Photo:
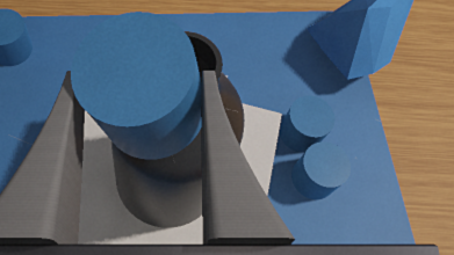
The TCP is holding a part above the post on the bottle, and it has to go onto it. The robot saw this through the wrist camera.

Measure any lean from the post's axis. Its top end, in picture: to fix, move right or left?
right
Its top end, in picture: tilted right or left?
left
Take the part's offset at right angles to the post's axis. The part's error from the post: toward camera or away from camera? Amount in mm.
Toward camera, 21.0 mm.
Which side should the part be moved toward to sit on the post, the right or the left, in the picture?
right
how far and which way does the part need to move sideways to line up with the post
8.0 mm right
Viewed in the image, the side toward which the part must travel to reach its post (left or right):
Right
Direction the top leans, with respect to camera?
Toward the camera.
